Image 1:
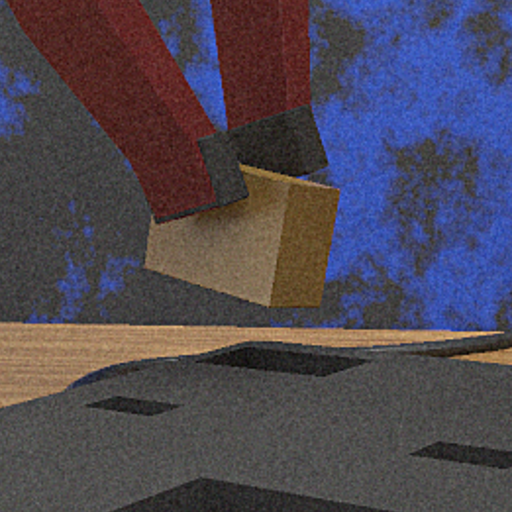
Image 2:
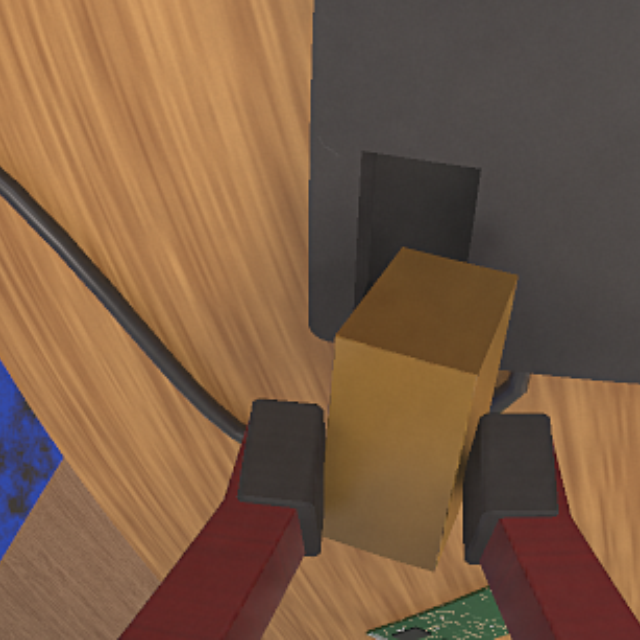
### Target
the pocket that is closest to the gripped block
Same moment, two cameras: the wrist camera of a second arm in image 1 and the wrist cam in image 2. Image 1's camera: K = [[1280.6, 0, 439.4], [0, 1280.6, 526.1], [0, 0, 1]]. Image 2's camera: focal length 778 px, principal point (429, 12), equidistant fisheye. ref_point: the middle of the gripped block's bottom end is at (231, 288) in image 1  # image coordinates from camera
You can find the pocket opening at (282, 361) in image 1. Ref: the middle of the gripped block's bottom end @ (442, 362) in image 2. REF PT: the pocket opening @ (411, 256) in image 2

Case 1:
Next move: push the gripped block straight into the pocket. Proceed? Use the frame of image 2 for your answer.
No. Tilt the gripped block's tail end 10 degrees right and 10 degrees away from the camera, pivoting on its leading end. Shift the gripped block 9 mm left and 6 mm toward the camera. Then push it straight in.
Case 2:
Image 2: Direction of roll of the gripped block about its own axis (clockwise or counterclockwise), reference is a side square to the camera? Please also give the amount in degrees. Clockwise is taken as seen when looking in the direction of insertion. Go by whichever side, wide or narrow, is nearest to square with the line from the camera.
counterclockwise, 13 degrees
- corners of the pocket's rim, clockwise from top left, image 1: (192, 361), (246, 346), (374, 360), (323, 377)
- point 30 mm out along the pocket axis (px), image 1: (273, 239)
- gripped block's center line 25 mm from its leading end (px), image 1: (247, 184)
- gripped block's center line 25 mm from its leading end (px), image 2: (395, 453)
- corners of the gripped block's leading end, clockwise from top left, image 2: (403, 246), (518, 274), (477, 461), (377, 433)
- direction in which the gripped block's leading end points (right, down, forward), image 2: [0.28, -0.14, 0.95]
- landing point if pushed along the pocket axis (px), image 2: (455, 291)
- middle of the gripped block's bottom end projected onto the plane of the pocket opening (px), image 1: (238, 365)
